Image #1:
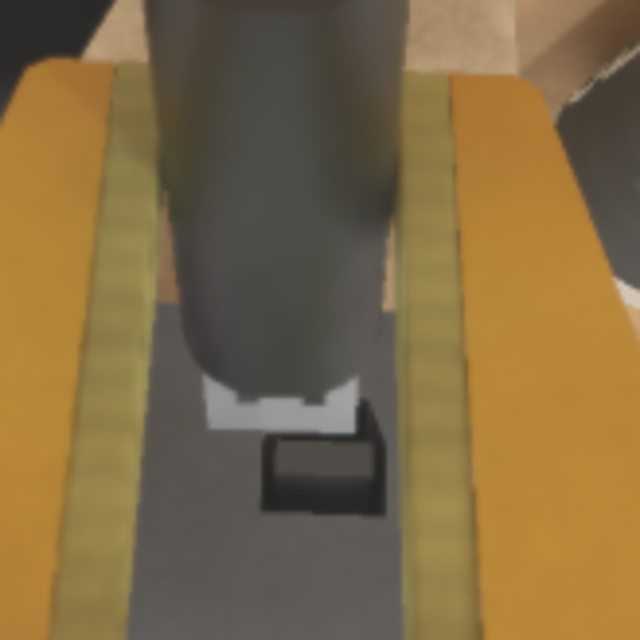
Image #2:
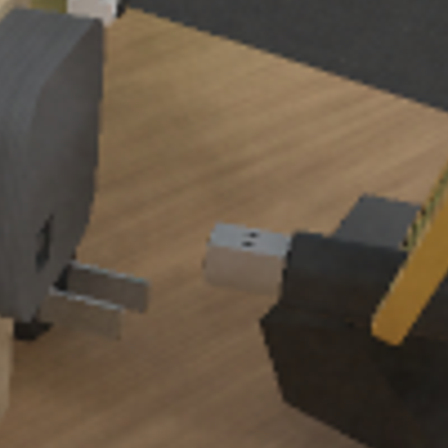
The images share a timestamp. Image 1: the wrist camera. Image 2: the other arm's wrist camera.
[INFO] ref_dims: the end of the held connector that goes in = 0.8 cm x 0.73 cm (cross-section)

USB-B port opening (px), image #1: (324, 455)
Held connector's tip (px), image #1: (283, 366)
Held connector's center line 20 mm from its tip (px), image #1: (281, 228)
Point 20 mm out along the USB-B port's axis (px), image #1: (331, 362)
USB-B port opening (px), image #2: (44, 245)
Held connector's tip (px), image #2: (208, 254)
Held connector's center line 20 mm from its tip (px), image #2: (340, 279)
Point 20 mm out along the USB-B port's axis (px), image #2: (173, 267)
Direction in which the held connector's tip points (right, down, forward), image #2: [-0.95, -0.18, 0.26]
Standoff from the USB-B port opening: 24.7 mm
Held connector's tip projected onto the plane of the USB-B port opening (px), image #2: (49, 228)
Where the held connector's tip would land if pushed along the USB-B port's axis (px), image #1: (281, 481)
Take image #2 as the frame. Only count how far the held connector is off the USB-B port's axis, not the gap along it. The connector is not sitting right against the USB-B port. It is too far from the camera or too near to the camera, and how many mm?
Too far from the camera, by 1.7 mm.
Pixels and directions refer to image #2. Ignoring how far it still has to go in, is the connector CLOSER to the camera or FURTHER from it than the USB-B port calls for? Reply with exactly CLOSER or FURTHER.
FURTHER
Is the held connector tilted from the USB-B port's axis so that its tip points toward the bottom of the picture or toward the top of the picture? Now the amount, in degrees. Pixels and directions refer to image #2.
1° up
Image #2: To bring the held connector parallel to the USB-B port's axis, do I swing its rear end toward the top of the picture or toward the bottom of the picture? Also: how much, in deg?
1° up
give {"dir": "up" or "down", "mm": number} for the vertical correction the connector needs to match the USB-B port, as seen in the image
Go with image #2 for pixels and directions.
{"dir": "down", "mm": 2.8}
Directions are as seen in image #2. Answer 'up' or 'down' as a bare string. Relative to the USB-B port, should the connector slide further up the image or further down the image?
down
